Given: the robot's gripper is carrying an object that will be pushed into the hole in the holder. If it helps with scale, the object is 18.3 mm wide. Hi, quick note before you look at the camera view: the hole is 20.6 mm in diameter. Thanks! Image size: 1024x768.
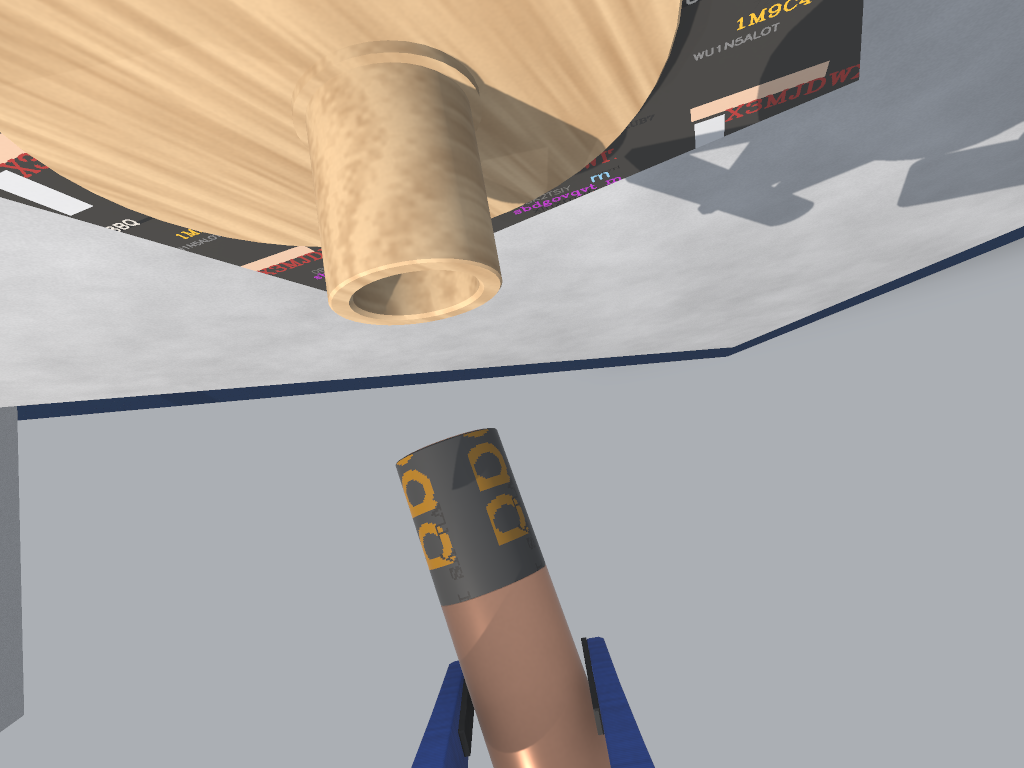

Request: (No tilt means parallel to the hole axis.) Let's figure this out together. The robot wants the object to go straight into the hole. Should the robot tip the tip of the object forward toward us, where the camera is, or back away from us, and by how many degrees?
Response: Forward toward us, 2 degrees.
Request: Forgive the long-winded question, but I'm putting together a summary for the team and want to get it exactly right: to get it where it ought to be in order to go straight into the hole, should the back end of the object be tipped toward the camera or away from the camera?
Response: Away
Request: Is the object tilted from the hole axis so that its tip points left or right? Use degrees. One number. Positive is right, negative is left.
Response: -10
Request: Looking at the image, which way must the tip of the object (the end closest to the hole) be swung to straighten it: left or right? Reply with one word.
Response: right
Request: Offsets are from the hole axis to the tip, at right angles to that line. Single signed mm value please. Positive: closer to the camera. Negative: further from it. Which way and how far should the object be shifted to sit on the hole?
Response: 9.6
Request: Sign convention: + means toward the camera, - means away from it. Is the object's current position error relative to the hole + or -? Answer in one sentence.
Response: The error is -.
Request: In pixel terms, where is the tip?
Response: (446, 445)
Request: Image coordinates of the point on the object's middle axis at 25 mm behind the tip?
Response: (495, 588)
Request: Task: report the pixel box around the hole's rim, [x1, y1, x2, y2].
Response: [353, 271, 479, 318]
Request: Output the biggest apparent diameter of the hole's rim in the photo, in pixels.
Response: 127 px
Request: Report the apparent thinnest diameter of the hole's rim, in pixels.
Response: 44 px
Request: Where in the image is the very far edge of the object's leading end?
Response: (447, 452)
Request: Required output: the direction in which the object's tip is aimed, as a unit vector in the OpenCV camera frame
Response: [-0.34, -0.92, 0.19]
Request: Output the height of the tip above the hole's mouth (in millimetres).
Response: 23.7 mm
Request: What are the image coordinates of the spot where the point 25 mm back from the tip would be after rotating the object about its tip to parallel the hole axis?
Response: (469, 595)
